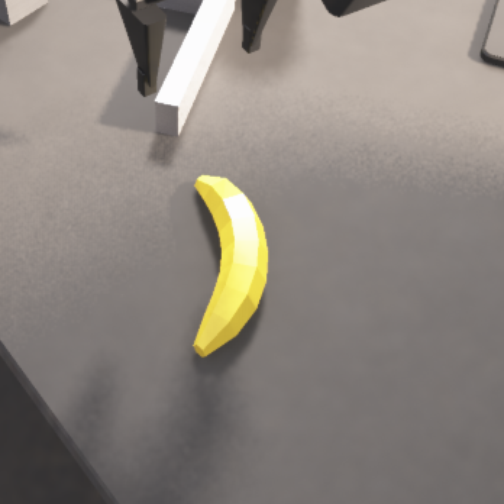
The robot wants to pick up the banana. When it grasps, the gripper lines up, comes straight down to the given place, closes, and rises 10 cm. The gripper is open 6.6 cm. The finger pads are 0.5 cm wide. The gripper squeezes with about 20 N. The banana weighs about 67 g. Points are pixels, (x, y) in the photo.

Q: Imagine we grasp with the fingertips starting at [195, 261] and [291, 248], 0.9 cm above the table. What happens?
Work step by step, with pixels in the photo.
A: Way in: clear.
The fingers overlap it by 1.7 cm from their tips.
Width at the pads: 3.1 cm
Once gripped, the pads press on it about 10° from head-on.
Weight: about 67 g
Center of mass: [234, 253], 0.5 cm horizontally from the middle of where it's gripped
The pads can hold that.
Answer: It's held firmly, and lifts cleanly.
